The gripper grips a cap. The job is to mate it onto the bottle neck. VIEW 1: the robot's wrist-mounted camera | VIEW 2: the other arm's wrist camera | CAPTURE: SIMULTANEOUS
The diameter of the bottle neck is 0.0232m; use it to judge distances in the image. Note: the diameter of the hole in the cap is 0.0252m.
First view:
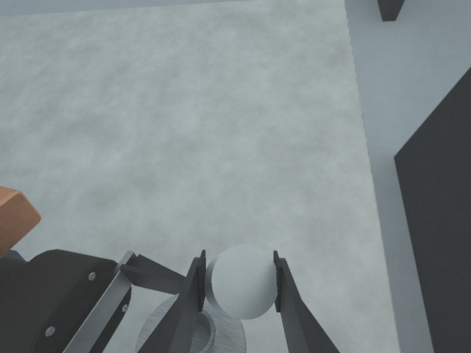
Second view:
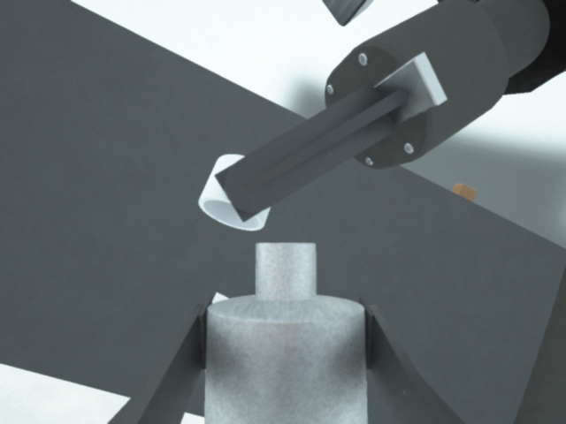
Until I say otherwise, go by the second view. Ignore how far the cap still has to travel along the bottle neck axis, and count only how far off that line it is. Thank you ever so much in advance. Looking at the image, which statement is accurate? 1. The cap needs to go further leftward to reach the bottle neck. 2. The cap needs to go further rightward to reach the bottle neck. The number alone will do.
2

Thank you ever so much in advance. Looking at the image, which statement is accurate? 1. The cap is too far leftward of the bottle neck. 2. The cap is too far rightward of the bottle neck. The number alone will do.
1

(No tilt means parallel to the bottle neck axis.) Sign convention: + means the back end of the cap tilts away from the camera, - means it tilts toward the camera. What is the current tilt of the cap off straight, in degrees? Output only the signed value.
+16

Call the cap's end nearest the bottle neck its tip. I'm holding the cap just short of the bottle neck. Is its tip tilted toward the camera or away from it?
Toward the camera.

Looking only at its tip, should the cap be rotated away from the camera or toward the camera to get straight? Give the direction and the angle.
Away from the camera, 16°

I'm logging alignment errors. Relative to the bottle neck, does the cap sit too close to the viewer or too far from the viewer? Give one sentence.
It sits too far from the viewer.

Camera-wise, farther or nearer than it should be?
Farther

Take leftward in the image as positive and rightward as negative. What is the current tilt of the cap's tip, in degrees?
18°

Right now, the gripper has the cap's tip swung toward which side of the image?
Left

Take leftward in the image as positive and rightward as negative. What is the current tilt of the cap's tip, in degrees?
18°
